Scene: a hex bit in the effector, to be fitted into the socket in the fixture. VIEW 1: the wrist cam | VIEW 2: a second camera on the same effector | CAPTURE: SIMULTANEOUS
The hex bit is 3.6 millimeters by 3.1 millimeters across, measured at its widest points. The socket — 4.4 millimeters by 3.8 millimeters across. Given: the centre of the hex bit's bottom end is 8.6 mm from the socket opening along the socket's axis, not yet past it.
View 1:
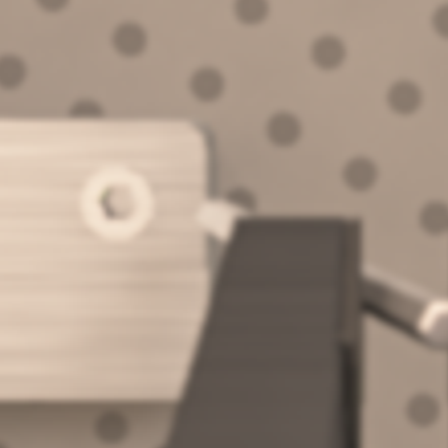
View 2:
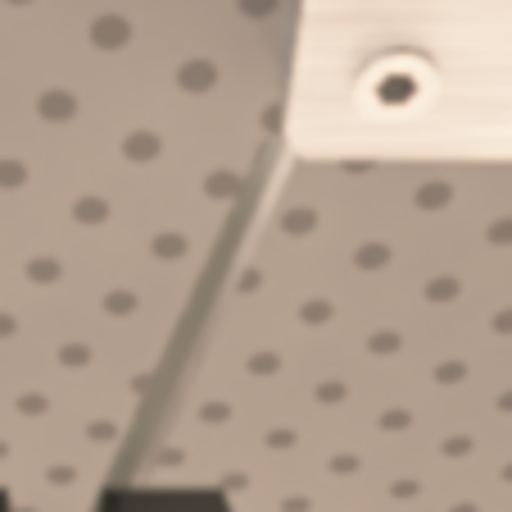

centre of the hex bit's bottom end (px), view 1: (212, 214)
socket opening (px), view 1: (117, 203)
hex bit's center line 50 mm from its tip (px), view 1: (363, 287)
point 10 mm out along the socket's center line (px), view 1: (99, 212)
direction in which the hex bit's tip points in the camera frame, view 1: [-0.36, -0.11, 0.93]
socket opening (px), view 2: (396, 90)
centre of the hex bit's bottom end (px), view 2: (279, 147)
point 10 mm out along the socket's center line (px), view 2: (408, 160)
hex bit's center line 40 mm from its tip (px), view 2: (139, 451)
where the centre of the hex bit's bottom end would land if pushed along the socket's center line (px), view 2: (272, 87)
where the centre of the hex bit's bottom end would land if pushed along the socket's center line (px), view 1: (222, 206)
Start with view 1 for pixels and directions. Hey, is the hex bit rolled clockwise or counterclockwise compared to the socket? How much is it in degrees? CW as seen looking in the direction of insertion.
Unclear from this view: somewhere between 5.0° clockwise and 26.0° counterclockwise. I'd look again from closer, or from another side.
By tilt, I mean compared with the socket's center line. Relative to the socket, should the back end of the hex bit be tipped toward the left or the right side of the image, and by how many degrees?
Toward the left side, 21.1 degrees
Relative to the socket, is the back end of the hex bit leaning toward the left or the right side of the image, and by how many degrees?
Toward the right side, 21.1 degrees
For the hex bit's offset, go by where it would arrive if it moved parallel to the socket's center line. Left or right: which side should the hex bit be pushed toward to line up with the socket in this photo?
left
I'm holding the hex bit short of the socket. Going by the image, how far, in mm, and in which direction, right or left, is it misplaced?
12.2 mm, right
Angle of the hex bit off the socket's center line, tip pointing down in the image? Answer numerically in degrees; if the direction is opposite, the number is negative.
-0.8
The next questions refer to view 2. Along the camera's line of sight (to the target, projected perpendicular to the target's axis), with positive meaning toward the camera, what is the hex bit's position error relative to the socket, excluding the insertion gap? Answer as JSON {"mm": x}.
{"mm": 3.3}
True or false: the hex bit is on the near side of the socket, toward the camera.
True
